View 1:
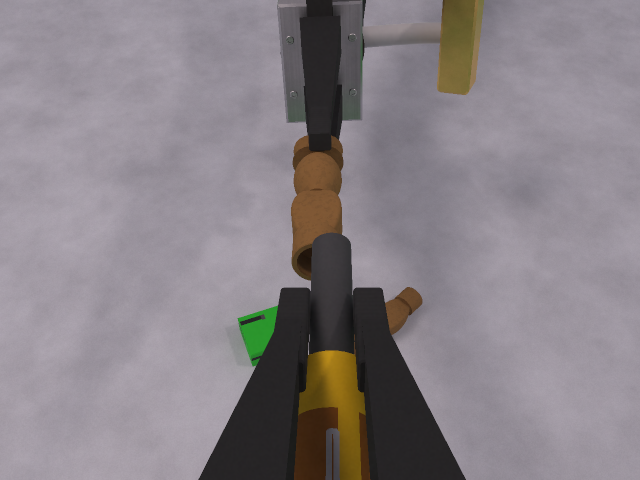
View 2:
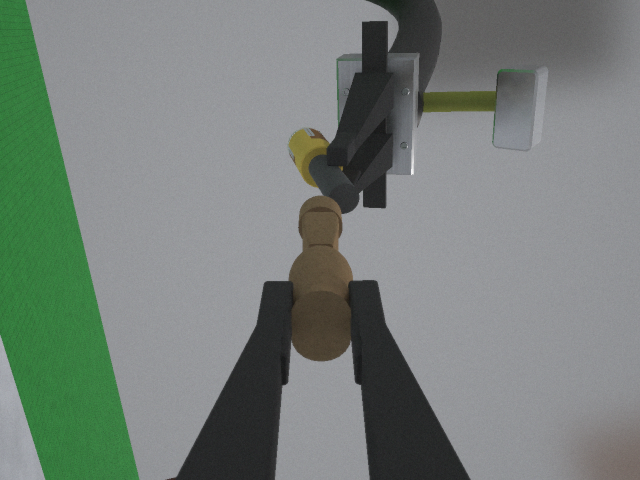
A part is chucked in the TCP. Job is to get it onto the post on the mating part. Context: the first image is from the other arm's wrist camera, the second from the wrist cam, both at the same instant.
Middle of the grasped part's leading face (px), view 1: x=316, y=262
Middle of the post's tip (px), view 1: x=331, y=246
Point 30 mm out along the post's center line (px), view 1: x=331, y=185
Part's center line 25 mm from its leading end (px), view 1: x=316, y=222
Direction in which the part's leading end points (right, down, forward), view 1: [-0.01, 0.58, -0.81]
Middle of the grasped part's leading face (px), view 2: x=320, y=215
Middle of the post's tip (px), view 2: x=344, y=198
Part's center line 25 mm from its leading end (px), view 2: x=320, y=240
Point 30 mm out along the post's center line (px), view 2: x=363, y=225
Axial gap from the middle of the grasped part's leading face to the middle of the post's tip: 1.7 mm
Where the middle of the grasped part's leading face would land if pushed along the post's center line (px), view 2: x=319, y=213
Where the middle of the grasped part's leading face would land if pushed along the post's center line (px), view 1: x=316, y=266
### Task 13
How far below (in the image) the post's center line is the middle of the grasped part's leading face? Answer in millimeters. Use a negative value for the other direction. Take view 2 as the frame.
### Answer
5.7
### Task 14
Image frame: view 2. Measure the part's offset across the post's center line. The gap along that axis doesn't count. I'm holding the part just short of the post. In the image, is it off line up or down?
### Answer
down
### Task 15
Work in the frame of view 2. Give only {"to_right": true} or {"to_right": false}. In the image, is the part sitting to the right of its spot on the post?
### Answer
{"to_right": false}
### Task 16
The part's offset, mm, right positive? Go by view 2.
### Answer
-10.1 mm
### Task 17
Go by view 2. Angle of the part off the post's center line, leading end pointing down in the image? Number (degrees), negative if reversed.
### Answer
-1
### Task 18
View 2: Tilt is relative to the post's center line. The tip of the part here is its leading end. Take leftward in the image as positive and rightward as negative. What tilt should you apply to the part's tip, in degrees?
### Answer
11°
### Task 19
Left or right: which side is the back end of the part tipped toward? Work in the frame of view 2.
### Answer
Left
